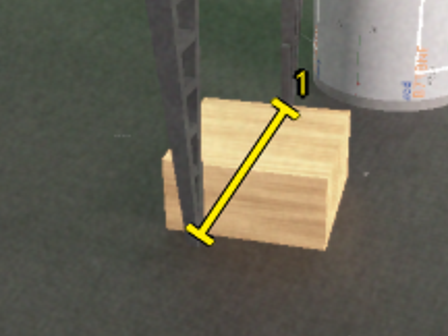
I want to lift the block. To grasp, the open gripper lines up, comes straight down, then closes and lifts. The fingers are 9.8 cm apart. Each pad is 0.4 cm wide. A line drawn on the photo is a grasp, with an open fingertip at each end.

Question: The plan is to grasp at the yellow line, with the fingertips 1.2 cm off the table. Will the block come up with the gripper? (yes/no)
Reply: yes
